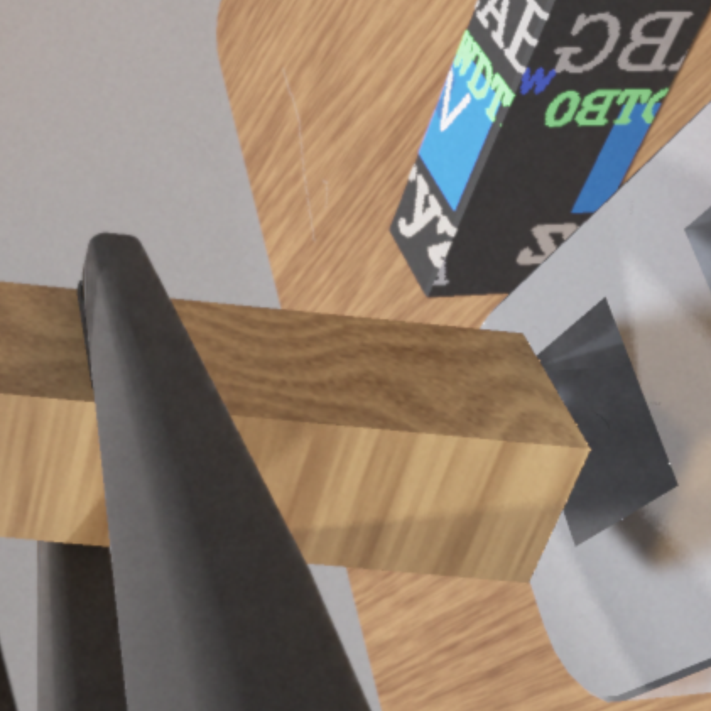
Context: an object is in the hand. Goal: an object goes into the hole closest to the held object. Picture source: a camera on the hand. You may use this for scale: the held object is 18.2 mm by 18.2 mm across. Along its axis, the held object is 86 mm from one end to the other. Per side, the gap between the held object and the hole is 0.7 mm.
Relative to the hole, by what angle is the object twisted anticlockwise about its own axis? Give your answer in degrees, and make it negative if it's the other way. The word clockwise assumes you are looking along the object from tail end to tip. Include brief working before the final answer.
Across its tip, its midline runs from (500, 519) to (557, 388)
Matched to the hole, that would run from (490, 484) to (569, 423)
So it's rolled about 28° anticlockwise
Answer: 28
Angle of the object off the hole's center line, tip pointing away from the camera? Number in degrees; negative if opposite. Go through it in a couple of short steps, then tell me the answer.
If it were straight, the object would be seen about 59° from end-on
It's seen about 63° from end-on
Its tail end leans 63 - 59 = 4° further from the camera, so its tip points nearer to the camera
Answer: -4
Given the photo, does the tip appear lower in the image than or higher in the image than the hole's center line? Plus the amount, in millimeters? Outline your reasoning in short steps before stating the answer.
Tip at (527, 455), hole at (590, 424)
Gap along the axis ≈ 4.7 mm
Pushed straight in, it lands at (569, 452)
Its miss has a component of 26.9 px toward the bottom of the picture
Scale that way ≈ 9.94 px/mm
Offset = 26.9 / 9.94 = 2.7 mm
Answer: Lower, 2.7 mm
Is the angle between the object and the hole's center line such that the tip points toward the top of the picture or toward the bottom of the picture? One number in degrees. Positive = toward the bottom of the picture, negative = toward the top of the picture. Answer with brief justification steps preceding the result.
Tip at (527, 455)
50 mm back along its center line: (56, 411)
If it were straight, that would be at (63, 488)
The difference has a component of 78.3 px toward the top of the picture
At about 10.18 px/mm, that's 78.3 / 10.18 = 7.7 mm
Its tail end leans asin(7.7 / 50) = 9° that way, so its tip points toward the bottom of the picture
Answer: 9
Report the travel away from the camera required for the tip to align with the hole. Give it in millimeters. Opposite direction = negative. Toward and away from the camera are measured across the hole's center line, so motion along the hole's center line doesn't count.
-4.5
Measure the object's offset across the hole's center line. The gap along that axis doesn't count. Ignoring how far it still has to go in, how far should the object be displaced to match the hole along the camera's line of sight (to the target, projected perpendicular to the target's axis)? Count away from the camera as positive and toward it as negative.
-4.5 mm
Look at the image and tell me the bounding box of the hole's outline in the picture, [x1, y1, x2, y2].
[515, 296, 678, 547]
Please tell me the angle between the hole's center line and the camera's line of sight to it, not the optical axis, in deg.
57°
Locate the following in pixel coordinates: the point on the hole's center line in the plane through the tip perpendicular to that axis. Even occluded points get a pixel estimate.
(547, 427)
